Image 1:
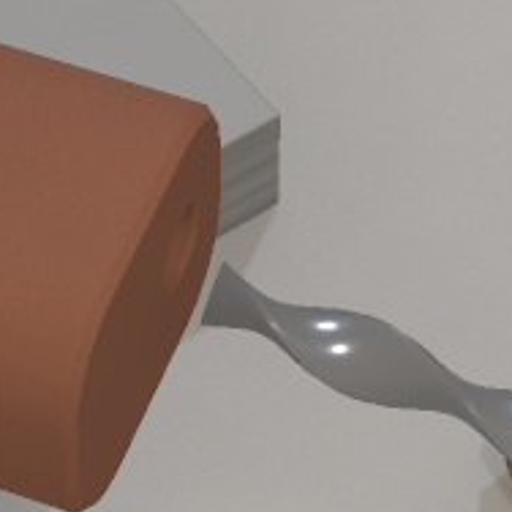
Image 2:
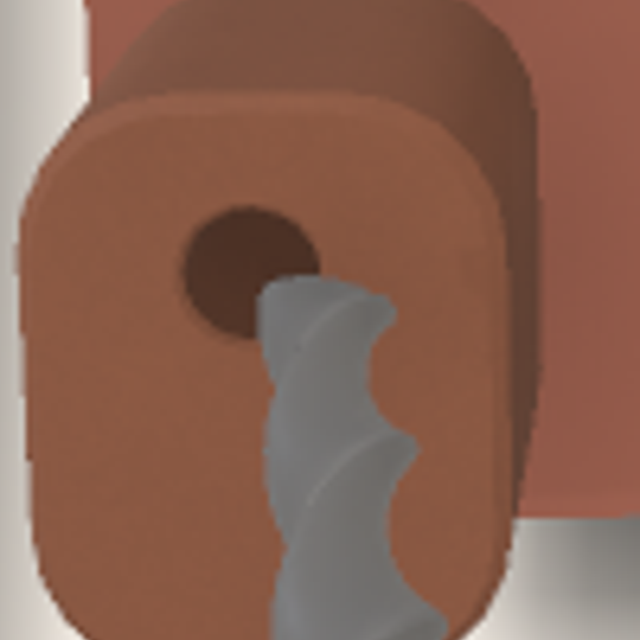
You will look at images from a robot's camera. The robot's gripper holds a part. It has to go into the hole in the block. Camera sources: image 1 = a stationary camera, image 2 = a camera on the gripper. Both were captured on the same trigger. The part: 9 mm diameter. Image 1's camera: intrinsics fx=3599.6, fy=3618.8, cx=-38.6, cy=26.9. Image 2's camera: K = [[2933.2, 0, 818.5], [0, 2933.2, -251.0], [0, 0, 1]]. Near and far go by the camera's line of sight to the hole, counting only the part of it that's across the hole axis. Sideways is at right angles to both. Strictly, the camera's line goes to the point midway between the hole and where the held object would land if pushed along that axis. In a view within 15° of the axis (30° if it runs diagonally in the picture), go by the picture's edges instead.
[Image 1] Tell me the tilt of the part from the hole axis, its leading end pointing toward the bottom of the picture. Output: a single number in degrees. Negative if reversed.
-6
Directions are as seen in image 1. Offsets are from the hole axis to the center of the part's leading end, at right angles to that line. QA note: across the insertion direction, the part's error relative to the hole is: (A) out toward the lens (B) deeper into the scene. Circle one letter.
B
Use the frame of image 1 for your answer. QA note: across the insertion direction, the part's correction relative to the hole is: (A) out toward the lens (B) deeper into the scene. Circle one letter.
A
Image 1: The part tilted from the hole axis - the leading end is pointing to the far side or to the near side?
near side
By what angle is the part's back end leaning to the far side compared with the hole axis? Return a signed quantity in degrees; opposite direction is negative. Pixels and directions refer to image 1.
+8
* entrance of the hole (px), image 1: [181, 246]
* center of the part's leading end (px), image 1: [211, 293]
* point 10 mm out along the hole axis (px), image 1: [270, 273]
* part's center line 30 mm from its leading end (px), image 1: [472, 404]
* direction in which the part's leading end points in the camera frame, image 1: [-0.91, -0.38, 0.16]
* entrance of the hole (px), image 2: [250, 277]
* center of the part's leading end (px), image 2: [327, 307]
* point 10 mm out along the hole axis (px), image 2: [224, 332]
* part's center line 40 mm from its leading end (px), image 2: [354, 574]
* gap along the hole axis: 3.7 mm
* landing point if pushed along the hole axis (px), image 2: [334, 287]
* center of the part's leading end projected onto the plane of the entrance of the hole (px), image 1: [179, 283]
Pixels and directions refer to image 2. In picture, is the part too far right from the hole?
Yes
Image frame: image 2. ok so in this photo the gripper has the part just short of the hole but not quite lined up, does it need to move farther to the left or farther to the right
farther to the left
